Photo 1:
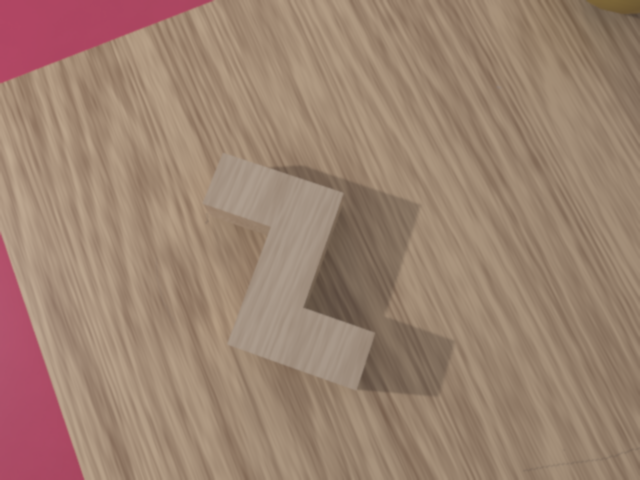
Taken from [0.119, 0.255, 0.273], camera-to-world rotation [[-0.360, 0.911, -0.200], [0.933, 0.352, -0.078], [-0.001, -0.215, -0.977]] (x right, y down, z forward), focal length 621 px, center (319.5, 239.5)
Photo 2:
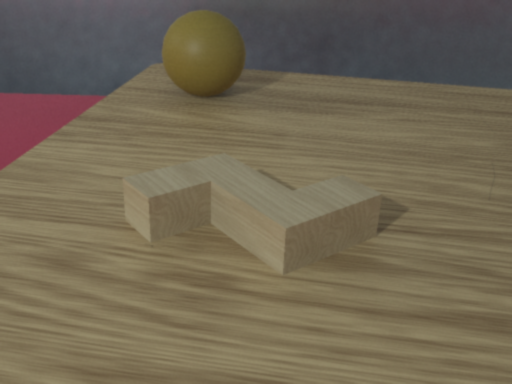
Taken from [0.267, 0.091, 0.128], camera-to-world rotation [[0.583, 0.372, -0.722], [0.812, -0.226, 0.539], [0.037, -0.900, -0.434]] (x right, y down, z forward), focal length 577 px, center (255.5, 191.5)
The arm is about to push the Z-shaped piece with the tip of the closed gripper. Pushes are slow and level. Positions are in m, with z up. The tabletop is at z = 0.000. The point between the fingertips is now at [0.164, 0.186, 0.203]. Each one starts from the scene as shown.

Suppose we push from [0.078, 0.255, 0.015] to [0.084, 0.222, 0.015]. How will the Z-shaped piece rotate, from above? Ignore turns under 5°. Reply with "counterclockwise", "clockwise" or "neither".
neither

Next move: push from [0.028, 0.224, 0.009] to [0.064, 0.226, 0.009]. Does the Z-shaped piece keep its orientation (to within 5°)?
Yes

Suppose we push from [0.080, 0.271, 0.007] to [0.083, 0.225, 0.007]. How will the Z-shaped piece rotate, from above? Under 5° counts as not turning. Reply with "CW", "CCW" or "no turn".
no turn

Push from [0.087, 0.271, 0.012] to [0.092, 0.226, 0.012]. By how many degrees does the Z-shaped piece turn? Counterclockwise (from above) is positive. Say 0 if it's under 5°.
-13

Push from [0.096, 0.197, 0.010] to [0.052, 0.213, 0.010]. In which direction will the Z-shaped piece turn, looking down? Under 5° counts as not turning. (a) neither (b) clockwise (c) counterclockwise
b

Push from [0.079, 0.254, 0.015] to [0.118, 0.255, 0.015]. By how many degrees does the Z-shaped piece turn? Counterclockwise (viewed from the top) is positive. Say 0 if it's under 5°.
-22

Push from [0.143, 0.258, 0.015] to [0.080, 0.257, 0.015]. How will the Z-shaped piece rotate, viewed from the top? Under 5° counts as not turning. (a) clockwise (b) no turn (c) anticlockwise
c

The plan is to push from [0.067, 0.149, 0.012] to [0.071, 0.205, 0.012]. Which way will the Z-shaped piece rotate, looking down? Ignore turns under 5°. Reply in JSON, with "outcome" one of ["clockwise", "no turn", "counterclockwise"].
{"outcome": "clockwise"}

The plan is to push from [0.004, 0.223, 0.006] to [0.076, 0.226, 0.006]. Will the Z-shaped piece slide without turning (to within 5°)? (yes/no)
yes

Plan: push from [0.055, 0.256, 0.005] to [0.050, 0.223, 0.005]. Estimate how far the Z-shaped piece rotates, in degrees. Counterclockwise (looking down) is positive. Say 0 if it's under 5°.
19

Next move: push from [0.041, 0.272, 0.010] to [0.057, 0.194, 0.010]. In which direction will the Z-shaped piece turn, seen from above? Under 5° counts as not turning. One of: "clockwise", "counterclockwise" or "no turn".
counterclockwise

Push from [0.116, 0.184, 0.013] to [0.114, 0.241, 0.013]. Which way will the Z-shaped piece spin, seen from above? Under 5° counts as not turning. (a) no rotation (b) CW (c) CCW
c
